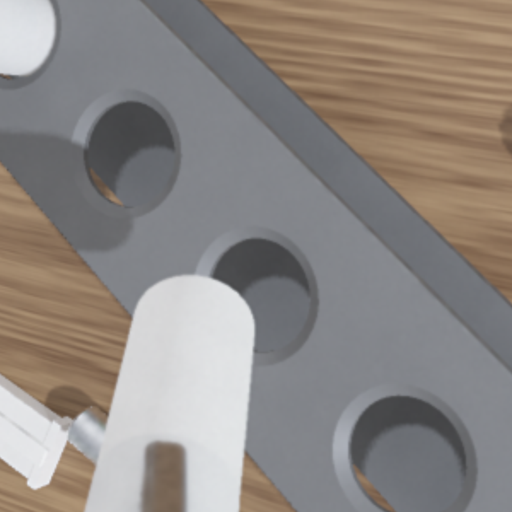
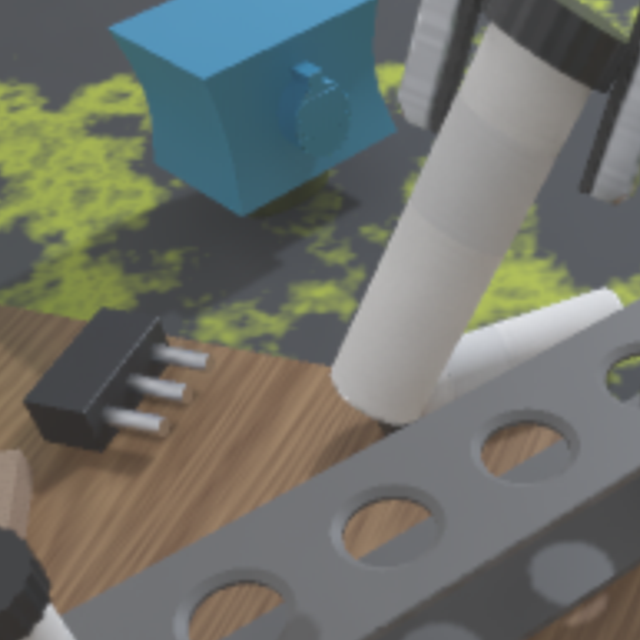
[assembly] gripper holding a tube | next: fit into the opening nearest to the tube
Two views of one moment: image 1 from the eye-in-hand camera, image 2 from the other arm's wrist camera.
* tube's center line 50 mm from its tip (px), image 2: (518, 105)
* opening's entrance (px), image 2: (388, 526)
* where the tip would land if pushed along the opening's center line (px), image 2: (396, 510)
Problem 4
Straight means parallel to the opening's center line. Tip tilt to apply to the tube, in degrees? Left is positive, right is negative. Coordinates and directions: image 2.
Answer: -34.1°
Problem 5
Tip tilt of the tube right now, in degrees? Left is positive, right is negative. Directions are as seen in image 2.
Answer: +34.1°
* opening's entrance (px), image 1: (253, 295)
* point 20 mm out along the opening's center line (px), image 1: (194, 309)
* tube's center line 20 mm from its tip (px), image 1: (177, 421)
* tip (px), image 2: (373, 397)
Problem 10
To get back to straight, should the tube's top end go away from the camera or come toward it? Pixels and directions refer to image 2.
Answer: Toward
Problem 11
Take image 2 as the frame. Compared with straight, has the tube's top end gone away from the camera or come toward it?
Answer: Away
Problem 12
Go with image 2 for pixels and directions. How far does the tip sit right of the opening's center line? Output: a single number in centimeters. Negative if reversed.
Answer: 0.2
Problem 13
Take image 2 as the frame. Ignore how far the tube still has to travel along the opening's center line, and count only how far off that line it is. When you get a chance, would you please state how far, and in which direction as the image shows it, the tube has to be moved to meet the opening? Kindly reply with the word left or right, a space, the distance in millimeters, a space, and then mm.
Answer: left 2 mm
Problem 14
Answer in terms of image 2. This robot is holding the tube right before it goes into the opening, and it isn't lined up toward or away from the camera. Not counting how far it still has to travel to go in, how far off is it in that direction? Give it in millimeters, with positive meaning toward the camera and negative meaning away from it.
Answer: -3 mm
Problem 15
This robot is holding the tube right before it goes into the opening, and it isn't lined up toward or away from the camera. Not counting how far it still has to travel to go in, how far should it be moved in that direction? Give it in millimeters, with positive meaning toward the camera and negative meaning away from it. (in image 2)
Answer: +3 mm
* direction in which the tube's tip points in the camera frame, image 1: [0.12, -0.43, 0.90]
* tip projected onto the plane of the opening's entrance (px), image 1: (277, 301)
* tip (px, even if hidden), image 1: (194, 321)
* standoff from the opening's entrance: 2.7 cm
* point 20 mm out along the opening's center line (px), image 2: (371, 446)
